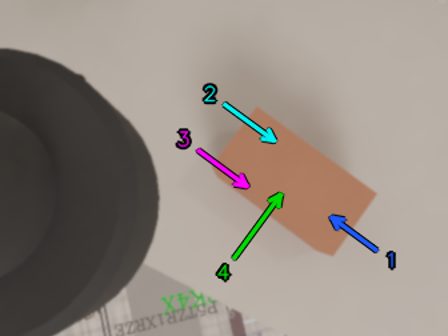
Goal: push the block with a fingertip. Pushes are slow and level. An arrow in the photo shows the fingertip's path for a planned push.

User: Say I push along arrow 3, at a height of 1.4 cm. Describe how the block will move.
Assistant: It slides, and turns counterclockwise by about 25° (seen from above).
